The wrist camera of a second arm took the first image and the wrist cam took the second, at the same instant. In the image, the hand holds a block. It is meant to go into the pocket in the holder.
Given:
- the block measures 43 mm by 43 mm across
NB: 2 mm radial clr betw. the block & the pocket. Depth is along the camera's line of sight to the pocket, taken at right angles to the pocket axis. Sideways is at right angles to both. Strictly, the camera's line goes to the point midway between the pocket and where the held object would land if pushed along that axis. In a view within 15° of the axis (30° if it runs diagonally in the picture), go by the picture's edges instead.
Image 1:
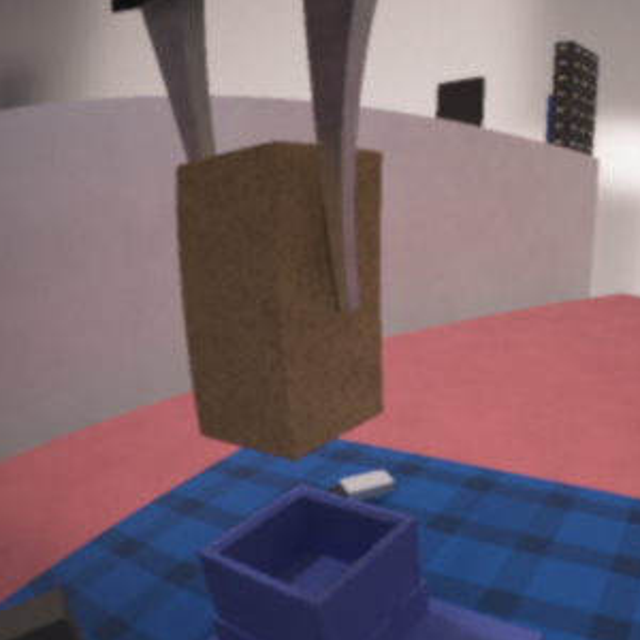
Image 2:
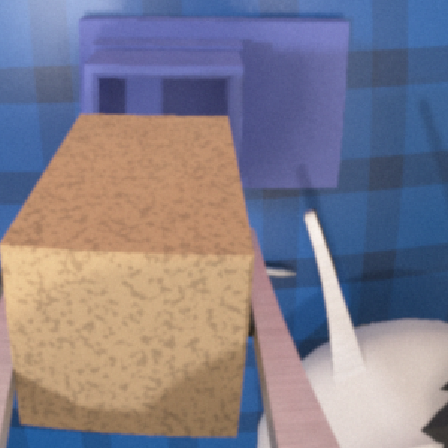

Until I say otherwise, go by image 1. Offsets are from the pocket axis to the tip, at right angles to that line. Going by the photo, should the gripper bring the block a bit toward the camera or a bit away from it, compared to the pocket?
A bit toward the camera, 1.3 mm.

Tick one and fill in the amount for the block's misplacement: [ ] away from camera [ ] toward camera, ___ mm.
Away from camera, 1.3 mm
